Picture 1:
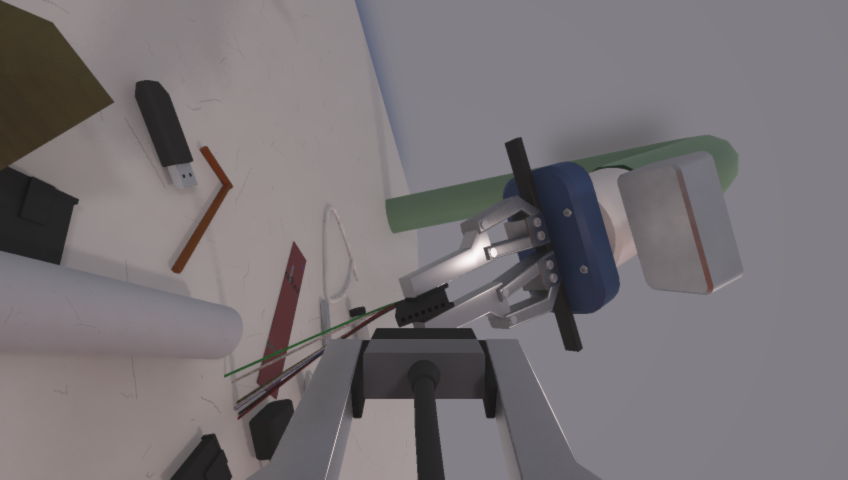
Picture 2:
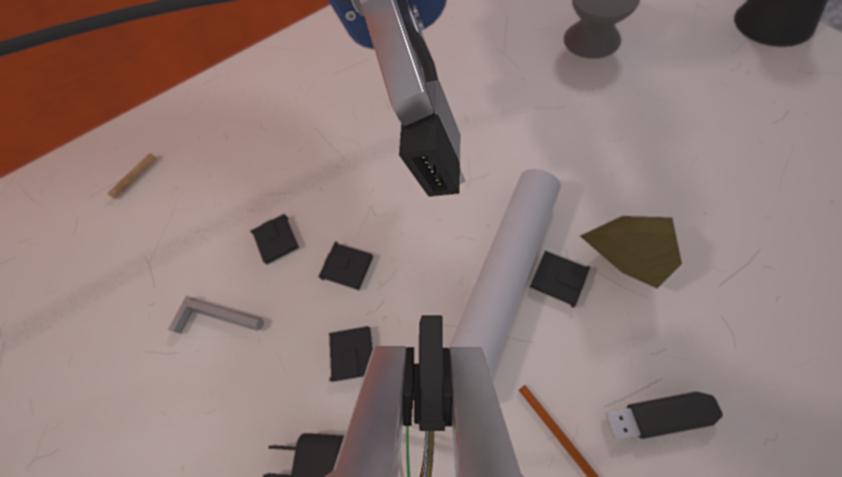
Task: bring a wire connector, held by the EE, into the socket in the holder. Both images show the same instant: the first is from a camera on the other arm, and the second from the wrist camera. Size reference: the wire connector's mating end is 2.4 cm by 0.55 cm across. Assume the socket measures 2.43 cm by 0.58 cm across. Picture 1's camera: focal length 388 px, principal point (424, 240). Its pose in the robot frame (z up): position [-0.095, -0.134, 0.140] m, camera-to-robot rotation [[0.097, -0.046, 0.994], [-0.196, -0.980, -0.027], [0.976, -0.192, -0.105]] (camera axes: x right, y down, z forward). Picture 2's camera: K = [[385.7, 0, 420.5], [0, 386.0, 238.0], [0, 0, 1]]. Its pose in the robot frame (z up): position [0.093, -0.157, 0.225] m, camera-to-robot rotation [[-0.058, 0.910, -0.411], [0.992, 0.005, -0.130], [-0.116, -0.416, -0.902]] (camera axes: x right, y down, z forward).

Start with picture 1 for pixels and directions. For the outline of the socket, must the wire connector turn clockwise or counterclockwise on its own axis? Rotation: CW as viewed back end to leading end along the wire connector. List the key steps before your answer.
Across its leading end, its midline runs from (396, 322) to (449, 302)
Matched to the socket, that would run from (394, 312) to (451, 312)
So it's rolled about 20° clockwise
So: counterclockwise
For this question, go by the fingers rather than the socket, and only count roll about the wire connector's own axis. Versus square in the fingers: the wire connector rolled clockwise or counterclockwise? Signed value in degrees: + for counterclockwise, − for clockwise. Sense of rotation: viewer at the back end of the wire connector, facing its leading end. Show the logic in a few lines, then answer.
Across its leading end, its midline runs from (396, 322) to (449, 302)
Square in the fingers, that would run from (396, 320) to (449, 303)
So it's rolled about 3° clockwise
So: -3
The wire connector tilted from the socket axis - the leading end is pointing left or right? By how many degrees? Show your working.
Leading end at (423, 312)
20 mm back along its center line: (421, 302)
If it were straight, that would be at (423, 303)
The difference has a component of 1.8 px left
At about 2.09 px/mm, that's 1.8 / 2.09 = 0.9 mm
Its back end leans asin(0.9 / 20) = 3° that way, so its leading end points right
So: right, 3°
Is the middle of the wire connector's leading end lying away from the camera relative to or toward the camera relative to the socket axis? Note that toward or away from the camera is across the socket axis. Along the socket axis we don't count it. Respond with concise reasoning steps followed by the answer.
Picture 1: leading end at (423, 312), socket at (423, 346)
Picture 2: leading end at (429, 318), socket at (431, 175)
Let g be the gap along the axis, d the offset away from picture 1's camera, and s the offset to the right in picture 1
s ≈ -0.4 mm
In picture 1 it looks 14.2 mm out along the axis: 0.29 g - 0.96 d - 0.01 s = 14.2
In picture 2 it looks 40.2 mm out along the axis: 0.88 g + 0.15 d - 0.45 s = 40.2
Solving: g = 45.6 mm, d = -1.0 mm
So: toward
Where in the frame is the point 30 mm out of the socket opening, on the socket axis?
(423, 323)
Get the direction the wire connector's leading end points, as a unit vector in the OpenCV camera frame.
[0.04, 0.05, -1.00]
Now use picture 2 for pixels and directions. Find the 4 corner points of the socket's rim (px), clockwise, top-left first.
(410, 157), (429, 155), (449, 191), (433, 192)
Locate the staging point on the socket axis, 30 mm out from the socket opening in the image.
(428, 266)
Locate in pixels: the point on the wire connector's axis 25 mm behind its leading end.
(429, 414)
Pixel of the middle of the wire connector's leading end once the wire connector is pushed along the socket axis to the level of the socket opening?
(435, 176)
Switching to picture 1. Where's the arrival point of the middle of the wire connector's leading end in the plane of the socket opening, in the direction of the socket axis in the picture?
(422, 343)
